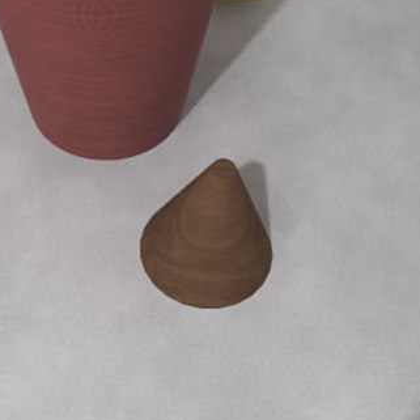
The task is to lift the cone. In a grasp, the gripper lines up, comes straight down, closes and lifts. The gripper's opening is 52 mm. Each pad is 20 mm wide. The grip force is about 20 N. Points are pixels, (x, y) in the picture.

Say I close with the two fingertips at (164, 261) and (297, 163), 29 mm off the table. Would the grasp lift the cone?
Yes.
